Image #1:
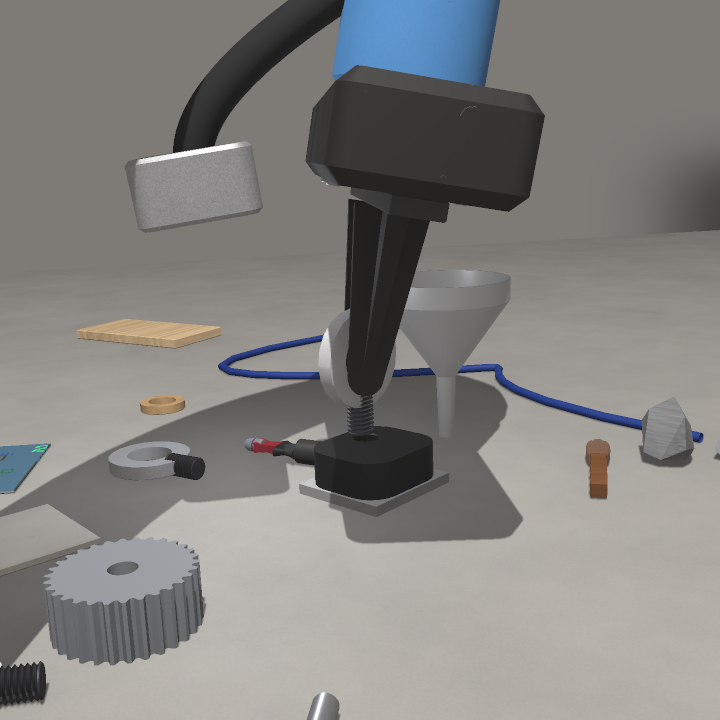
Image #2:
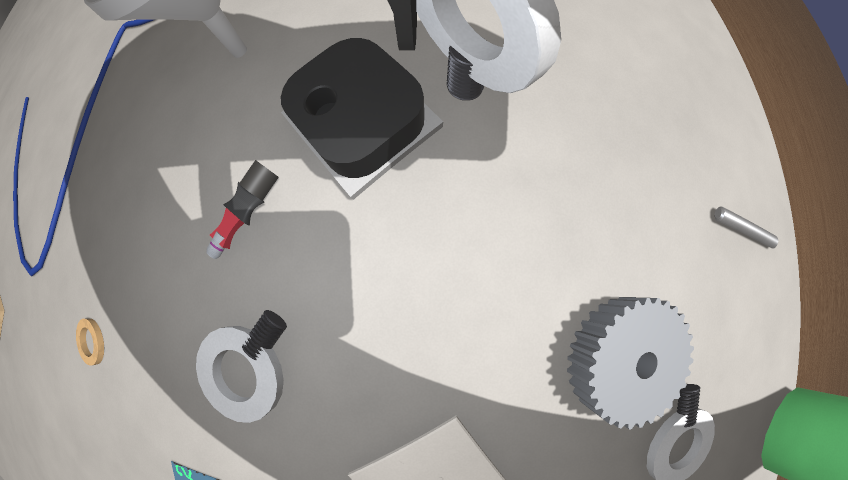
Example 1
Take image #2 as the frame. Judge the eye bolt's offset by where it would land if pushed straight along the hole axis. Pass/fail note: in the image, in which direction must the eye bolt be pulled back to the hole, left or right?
Left

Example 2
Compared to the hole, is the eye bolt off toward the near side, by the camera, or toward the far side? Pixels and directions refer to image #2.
Toward the near side, 18 mm.

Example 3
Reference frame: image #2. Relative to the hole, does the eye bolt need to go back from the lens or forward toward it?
Back from the lens, 18 mm.

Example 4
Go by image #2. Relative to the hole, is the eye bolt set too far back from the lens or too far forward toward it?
Too far forward toward the lens, 18 mm.
